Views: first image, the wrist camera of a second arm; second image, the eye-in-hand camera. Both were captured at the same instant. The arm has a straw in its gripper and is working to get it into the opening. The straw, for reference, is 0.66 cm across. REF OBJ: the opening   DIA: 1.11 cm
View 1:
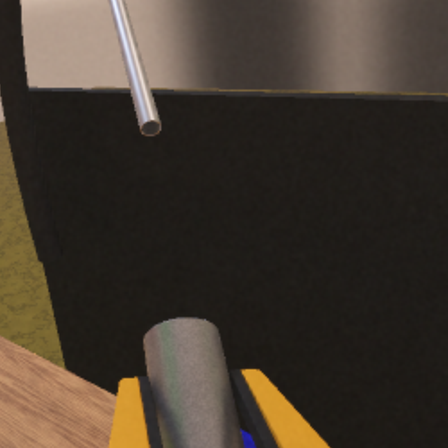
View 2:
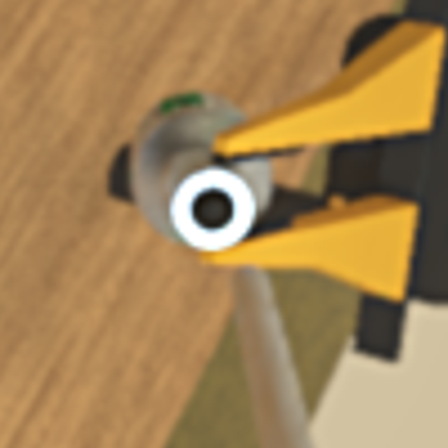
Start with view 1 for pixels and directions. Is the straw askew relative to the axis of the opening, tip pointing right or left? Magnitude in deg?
3° right

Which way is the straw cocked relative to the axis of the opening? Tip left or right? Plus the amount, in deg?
3° right
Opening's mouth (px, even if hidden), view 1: (180, 335)
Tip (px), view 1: (150, 128)
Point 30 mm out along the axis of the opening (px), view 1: (162, 231)
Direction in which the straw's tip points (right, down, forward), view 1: [0.10, 0.69, -0.71]
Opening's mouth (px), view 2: (212, 209)
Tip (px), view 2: (248, 282)
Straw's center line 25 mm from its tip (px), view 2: (260, 331)
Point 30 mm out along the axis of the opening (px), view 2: (223, 240)
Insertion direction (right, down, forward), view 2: [0.01, -0.21, 0.98]
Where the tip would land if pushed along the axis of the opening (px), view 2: (217, 201)
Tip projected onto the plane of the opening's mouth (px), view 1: (189, 333)
